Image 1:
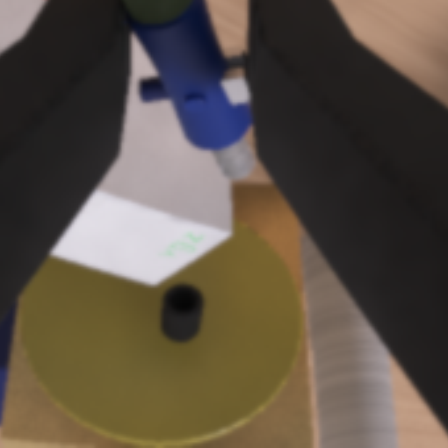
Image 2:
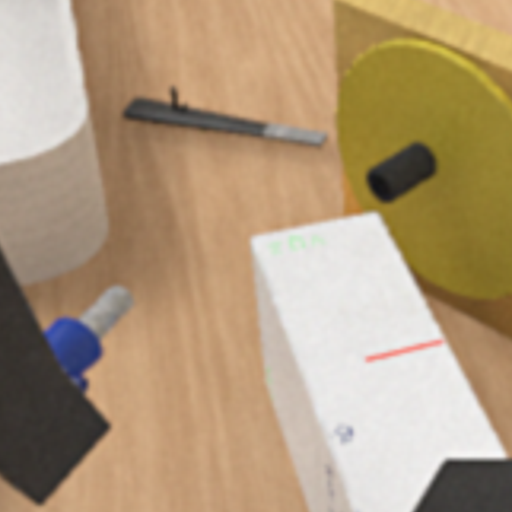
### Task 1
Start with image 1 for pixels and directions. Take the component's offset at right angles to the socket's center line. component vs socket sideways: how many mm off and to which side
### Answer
5.6 mm, right

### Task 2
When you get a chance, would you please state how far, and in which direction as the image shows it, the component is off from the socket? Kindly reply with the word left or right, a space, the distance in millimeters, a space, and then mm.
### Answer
right 5.6 mm

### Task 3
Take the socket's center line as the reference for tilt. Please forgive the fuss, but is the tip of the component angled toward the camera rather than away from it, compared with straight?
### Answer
No

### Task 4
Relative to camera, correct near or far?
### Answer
Far

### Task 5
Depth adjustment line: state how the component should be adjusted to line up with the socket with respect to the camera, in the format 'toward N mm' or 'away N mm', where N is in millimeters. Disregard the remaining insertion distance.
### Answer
away 3.7 mm

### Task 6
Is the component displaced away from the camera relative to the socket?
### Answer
No

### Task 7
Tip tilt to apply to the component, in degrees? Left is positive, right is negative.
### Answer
+18°

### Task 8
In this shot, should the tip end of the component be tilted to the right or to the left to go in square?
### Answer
It should be tilted to the left.
